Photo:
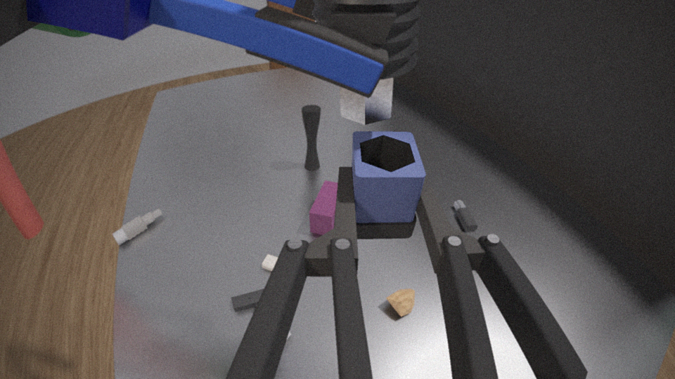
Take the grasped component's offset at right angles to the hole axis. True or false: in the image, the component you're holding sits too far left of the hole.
True
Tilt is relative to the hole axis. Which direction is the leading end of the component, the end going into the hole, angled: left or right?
right
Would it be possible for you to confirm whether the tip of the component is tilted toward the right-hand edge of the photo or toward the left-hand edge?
It is tilted toward the right-hand edge.
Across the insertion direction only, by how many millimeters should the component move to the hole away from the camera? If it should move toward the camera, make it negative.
-12.8 mm
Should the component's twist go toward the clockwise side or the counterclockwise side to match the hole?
counterclockwise
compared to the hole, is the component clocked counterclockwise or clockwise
clockwise
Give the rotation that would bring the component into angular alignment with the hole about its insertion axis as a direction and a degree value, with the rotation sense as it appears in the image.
anticlockwise 7 deg
